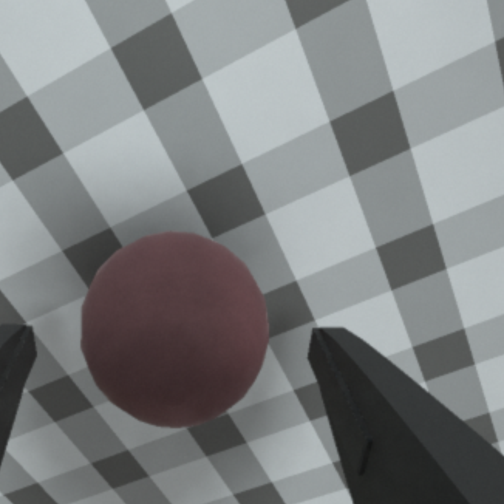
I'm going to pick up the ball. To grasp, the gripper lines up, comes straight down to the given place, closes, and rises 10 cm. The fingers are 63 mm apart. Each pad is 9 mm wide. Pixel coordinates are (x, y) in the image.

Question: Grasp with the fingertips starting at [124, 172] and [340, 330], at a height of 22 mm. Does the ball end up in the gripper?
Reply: No.
